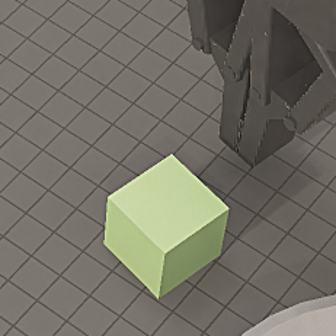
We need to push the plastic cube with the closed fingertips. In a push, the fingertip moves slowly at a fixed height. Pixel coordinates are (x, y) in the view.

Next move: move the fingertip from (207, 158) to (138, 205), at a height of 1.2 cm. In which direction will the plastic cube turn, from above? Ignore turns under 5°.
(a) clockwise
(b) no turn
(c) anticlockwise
c

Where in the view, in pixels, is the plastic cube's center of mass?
(165, 226)

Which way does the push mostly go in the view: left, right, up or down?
left
